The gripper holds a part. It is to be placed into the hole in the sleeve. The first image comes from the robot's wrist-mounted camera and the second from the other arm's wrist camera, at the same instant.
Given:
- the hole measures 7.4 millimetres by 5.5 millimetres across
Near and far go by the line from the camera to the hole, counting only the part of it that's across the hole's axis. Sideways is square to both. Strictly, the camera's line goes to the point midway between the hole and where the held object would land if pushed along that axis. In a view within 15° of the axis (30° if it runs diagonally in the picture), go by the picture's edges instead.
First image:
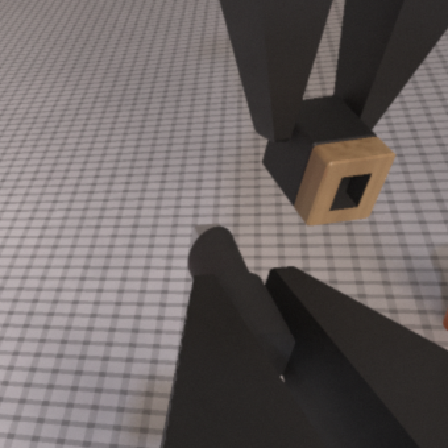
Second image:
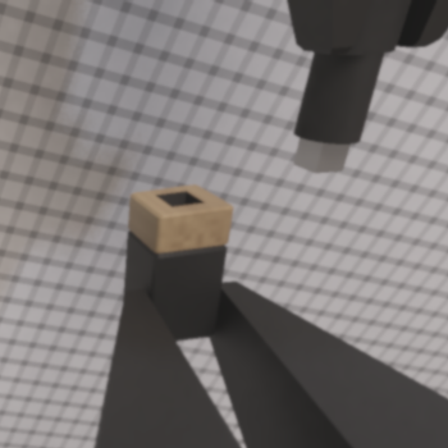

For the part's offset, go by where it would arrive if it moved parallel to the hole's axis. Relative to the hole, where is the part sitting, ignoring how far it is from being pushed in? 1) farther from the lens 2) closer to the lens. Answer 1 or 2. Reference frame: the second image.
1
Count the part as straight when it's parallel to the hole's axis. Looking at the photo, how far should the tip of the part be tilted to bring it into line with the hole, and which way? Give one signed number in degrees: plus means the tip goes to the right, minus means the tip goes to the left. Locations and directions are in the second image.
3°
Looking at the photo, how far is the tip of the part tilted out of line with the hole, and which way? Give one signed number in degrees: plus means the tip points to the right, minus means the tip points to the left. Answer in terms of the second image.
-3°
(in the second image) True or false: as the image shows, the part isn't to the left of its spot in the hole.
True
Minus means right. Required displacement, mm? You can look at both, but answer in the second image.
20.2 mm
